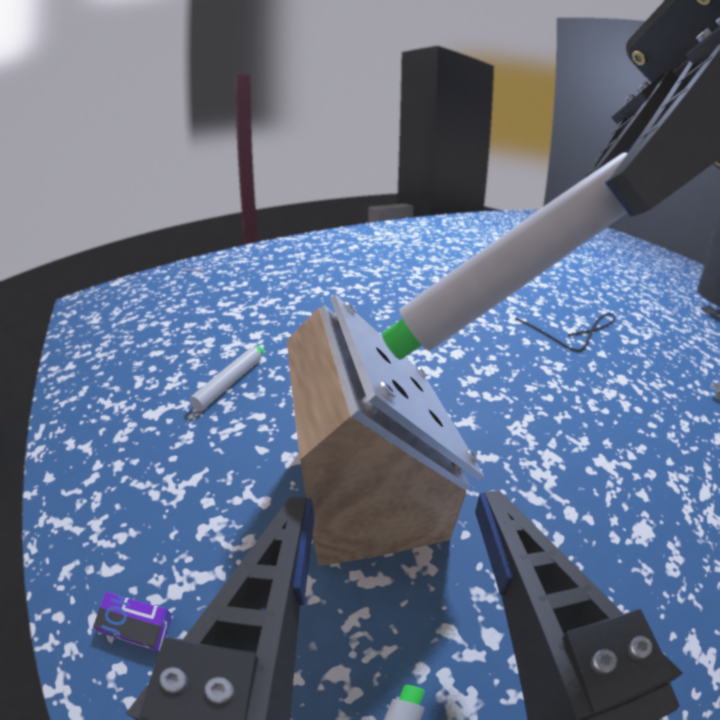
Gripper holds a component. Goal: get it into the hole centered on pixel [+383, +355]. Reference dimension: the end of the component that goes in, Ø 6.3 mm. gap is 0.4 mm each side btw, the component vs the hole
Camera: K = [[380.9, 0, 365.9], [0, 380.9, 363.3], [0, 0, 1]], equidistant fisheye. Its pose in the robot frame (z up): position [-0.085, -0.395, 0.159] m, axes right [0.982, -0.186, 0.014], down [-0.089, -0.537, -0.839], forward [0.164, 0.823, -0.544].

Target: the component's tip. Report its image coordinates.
[391, 346]
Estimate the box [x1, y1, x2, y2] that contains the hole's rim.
[375, 347, 391, 363]
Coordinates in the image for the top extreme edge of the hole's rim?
[375, 347]
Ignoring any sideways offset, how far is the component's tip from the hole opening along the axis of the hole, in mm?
11.7 mm
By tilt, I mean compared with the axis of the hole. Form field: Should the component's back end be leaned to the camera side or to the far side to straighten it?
The back end should be leaned 3° to the far side.
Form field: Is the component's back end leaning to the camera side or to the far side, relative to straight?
The back end leans 3° to the camera side.
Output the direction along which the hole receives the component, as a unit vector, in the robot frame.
[-0.73, -0.03, -0.69]
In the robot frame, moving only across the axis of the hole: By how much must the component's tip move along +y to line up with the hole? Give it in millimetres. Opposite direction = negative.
41.8
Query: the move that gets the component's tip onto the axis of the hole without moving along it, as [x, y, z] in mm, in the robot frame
[17.5, 41.8, -20.2]
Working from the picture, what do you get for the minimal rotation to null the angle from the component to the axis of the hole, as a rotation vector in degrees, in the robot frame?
[-4, -4, 5]
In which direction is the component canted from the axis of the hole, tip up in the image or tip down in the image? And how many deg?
up, 7°
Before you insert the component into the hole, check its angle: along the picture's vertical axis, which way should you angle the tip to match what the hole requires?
Down
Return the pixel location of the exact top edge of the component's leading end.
[381, 333]
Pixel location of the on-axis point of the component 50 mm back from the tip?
[600, 199]
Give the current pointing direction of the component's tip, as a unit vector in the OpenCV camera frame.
[-0.78, 0.55, 0.29]
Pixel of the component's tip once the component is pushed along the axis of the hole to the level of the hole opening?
[347, 386]
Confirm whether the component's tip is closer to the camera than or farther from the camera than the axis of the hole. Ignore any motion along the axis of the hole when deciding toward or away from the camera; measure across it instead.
closer
